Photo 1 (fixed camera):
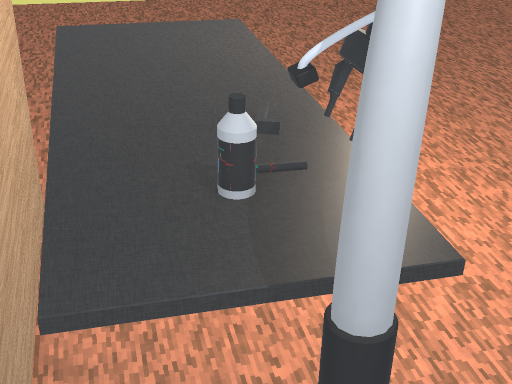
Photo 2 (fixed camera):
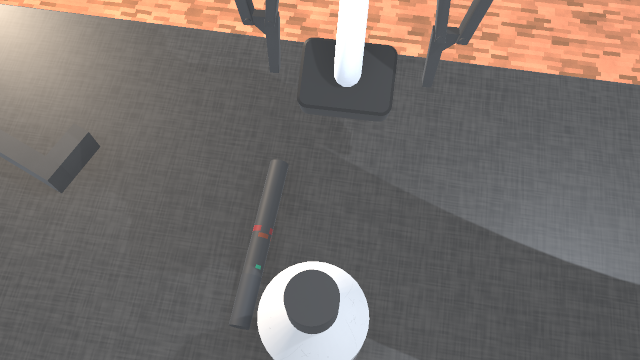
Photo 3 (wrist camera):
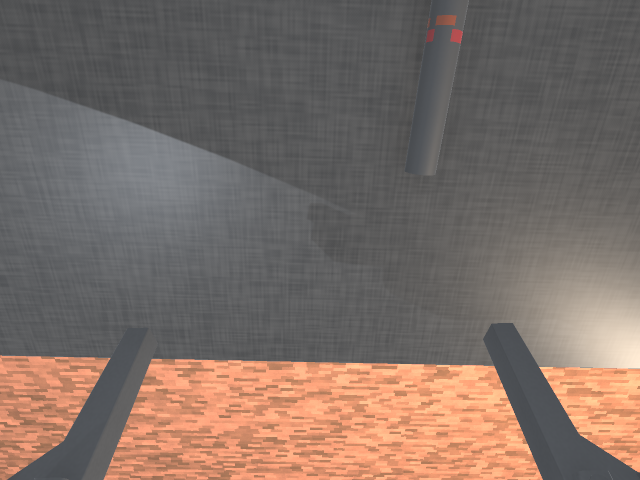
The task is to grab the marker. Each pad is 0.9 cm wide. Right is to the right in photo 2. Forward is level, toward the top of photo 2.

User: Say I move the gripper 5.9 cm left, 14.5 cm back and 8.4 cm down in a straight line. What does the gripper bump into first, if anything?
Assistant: The bottle
